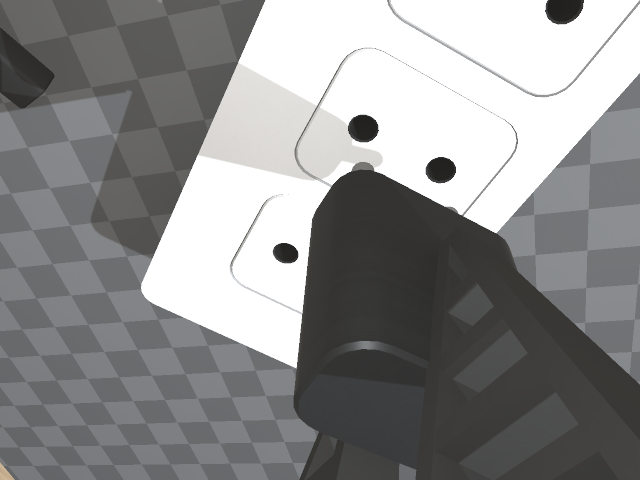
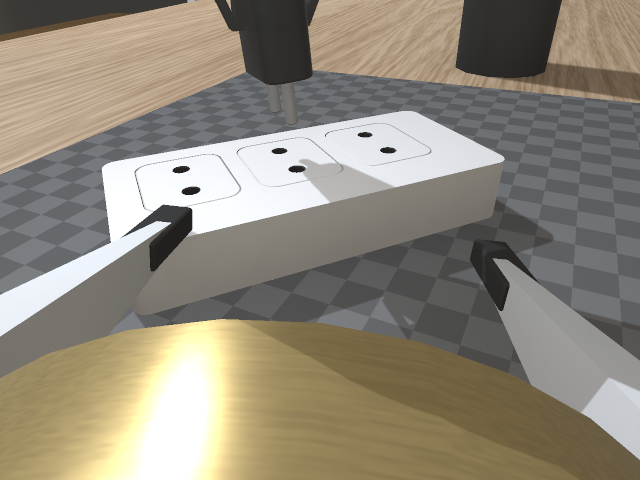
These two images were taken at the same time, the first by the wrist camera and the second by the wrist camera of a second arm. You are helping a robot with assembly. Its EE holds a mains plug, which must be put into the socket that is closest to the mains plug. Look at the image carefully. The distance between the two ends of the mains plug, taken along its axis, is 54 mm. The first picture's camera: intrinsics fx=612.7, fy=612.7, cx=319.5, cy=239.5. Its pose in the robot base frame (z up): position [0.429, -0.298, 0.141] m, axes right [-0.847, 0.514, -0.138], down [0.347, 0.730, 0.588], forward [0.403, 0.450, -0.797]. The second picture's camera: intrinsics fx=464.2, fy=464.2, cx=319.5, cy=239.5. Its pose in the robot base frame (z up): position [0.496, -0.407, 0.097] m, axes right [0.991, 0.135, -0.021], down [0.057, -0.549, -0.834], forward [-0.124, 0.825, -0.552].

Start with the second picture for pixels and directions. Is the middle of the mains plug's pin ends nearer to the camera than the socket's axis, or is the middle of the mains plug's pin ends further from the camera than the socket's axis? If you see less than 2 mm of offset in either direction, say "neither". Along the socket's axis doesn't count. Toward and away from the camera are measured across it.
neither
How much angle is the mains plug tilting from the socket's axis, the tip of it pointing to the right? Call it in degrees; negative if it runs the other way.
4
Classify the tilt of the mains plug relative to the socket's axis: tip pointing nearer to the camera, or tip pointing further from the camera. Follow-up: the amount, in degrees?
nearer, 3 deg
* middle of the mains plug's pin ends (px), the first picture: (405, 193)
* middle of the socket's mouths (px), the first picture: (402, 149)
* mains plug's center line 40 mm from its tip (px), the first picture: (425, 343)
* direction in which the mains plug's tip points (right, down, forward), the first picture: [0.05, -0.58, 0.81]
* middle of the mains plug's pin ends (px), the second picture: (284, 117)
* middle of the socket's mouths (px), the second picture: (287, 159)
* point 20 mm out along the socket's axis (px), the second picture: (284, 108)
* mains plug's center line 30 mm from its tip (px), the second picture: (271, 28)
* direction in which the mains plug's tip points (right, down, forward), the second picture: [0.10, 0.85, 0.51]
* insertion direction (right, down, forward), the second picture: [0.02, 0.83, 0.55]
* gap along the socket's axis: 16.3 mm
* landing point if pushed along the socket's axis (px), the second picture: (286, 158)
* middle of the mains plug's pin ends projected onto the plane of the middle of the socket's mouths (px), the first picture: (407, 152)
